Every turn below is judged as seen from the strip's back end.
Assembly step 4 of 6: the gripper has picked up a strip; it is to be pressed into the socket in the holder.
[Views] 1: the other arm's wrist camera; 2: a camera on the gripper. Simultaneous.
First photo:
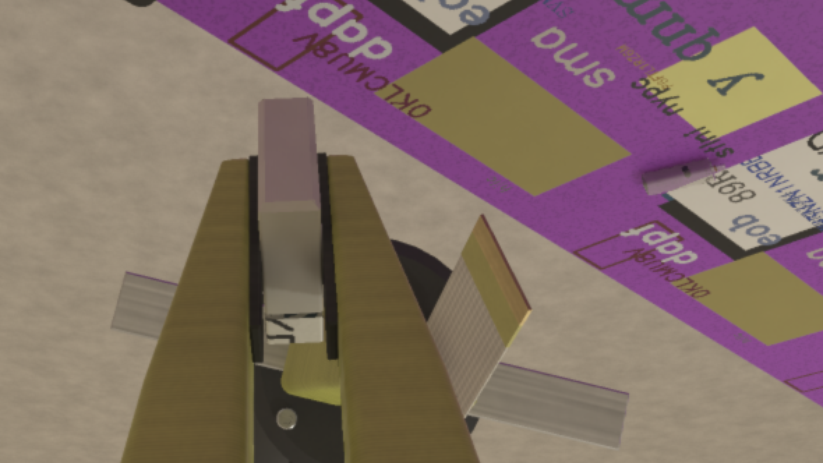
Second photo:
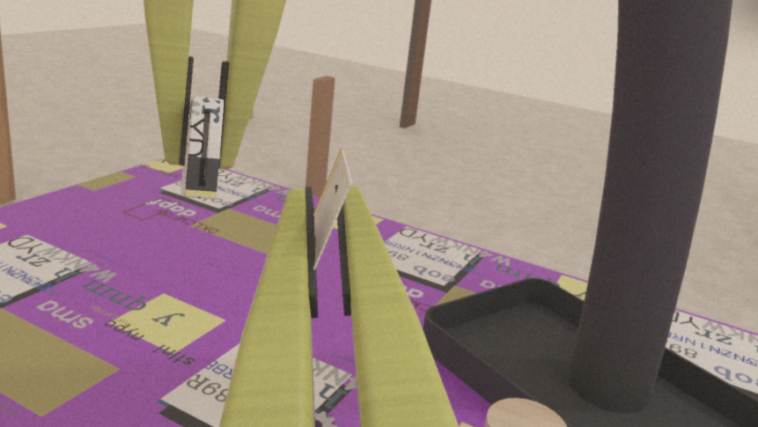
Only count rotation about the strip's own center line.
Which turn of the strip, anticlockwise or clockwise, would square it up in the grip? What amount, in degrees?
26 degrees anticlockwise
